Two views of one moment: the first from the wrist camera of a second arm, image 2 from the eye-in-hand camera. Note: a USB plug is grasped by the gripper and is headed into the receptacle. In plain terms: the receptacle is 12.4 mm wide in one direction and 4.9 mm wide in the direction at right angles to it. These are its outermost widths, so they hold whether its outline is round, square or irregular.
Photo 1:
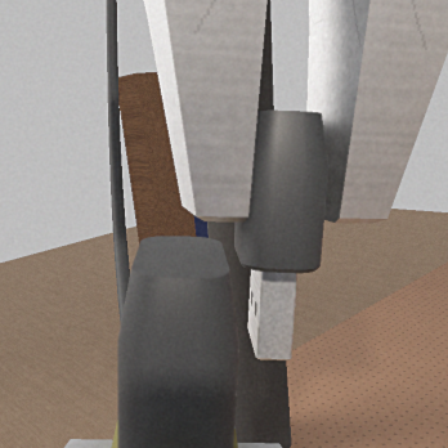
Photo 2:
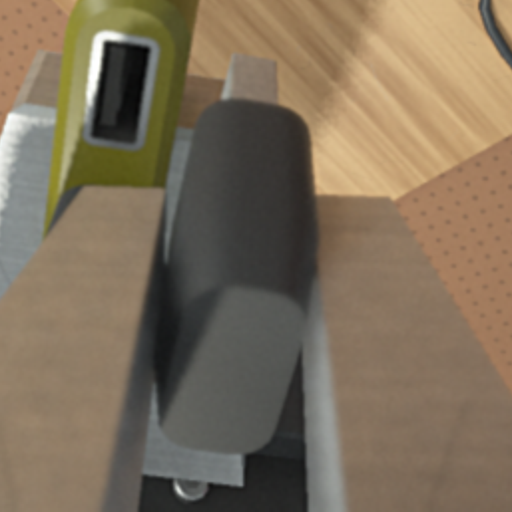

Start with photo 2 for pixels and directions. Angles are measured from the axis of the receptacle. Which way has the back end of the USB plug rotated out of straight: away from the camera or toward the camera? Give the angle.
Toward the camera, 3.4°

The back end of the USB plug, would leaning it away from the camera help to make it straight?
Yes

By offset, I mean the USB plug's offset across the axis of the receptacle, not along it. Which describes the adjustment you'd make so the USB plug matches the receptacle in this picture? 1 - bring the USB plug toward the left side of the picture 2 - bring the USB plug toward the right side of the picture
1

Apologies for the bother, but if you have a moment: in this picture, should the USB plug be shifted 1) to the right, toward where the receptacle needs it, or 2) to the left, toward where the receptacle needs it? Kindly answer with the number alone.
2

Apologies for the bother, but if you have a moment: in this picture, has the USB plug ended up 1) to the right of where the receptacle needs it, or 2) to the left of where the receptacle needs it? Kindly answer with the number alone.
1

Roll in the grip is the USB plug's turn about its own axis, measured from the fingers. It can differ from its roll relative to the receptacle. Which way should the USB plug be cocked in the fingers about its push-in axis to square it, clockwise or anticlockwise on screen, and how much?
anticlockwise, 9.8°

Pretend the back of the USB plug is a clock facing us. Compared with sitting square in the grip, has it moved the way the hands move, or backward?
It has moved the way the hands move, 9.8°.

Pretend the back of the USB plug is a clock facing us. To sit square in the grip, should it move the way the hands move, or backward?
It should move backward, 9.8°.

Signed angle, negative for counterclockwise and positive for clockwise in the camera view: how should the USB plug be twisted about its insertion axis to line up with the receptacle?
-1.8°
